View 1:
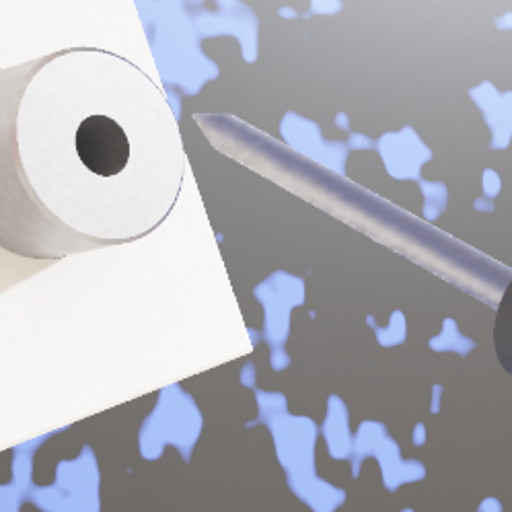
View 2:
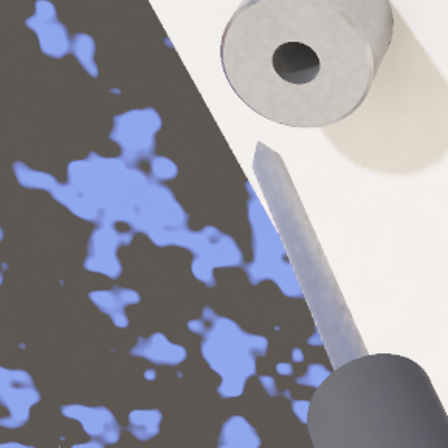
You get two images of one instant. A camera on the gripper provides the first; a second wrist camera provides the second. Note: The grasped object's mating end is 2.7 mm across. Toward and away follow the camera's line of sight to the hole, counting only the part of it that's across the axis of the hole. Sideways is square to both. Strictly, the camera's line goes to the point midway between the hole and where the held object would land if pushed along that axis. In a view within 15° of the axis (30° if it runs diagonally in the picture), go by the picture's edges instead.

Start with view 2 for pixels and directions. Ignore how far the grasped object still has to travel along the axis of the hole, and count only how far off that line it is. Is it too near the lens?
No

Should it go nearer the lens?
Yes

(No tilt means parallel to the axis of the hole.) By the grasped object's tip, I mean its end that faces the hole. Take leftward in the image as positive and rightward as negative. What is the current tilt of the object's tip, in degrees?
22°

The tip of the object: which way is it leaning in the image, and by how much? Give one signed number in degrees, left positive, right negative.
22°

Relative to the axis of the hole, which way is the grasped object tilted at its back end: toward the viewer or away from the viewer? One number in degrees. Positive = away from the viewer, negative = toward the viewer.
-14

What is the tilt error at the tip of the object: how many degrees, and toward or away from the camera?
14° away from the camera
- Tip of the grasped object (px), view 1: (194, 115)
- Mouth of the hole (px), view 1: (102, 145)
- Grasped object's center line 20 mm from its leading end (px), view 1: (361, 209)
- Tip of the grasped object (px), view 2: (258, 143)
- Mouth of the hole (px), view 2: (296, 63)
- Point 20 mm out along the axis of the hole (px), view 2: (237, 172)
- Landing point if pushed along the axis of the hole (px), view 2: (296, 71)
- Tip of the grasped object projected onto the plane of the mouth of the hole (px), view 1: (91, 143)
